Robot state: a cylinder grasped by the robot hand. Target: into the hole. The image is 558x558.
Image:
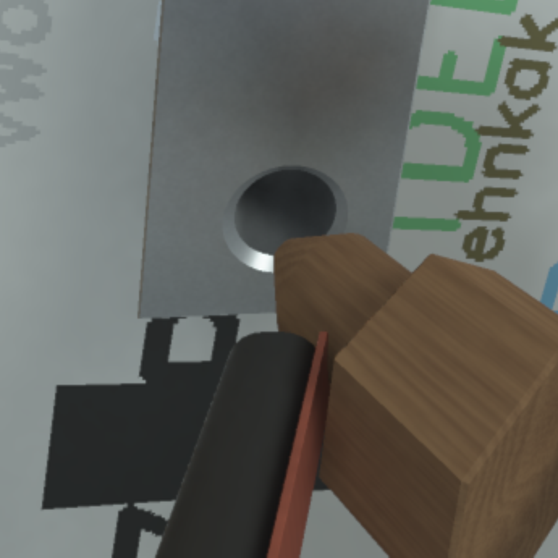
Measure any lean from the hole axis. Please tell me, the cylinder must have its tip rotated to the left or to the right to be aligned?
To the right.
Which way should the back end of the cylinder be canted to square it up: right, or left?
It should be canted left.
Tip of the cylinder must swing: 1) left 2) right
2
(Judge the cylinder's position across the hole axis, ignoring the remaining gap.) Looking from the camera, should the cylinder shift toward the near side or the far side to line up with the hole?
Far side
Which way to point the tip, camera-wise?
Away from the camera.
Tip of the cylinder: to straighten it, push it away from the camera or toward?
Away
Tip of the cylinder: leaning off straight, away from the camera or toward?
Toward
